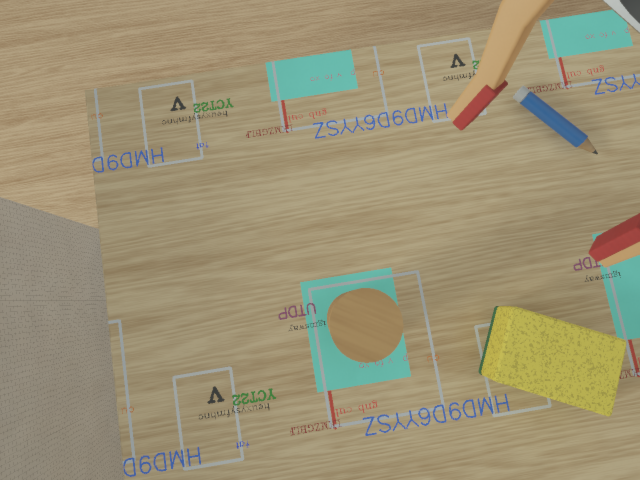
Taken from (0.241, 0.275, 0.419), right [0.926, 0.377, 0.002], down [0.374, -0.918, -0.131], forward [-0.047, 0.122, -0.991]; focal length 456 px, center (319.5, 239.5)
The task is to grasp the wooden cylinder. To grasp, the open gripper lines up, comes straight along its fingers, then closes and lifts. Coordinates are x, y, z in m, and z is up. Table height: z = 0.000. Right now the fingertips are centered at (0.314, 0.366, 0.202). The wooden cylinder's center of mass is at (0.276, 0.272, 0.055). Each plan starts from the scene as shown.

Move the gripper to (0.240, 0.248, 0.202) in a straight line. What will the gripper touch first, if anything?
Nothing

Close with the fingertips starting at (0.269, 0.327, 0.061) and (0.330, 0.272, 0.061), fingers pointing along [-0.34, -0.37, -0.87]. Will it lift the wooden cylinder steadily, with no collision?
No

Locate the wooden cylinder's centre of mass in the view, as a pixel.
(359, 321)

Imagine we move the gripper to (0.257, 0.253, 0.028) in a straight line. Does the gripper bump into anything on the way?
Yes

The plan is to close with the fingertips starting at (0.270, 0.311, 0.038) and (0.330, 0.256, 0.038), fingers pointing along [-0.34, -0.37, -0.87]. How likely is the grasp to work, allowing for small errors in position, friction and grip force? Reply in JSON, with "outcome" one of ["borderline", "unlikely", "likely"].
{"outcome": "unlikely"}

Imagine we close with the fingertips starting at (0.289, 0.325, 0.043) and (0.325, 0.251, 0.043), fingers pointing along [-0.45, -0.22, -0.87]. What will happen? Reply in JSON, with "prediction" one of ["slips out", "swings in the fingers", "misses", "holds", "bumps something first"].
{"prediction": "misses"}
